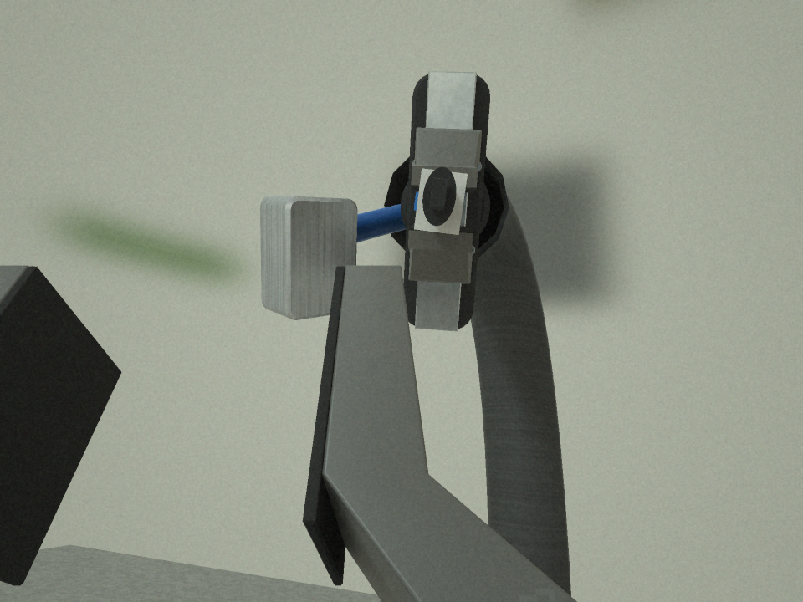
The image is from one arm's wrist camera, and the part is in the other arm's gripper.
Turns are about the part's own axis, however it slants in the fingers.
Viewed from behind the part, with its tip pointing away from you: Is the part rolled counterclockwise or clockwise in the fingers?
Counterclockwise
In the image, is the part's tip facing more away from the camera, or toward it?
Toward
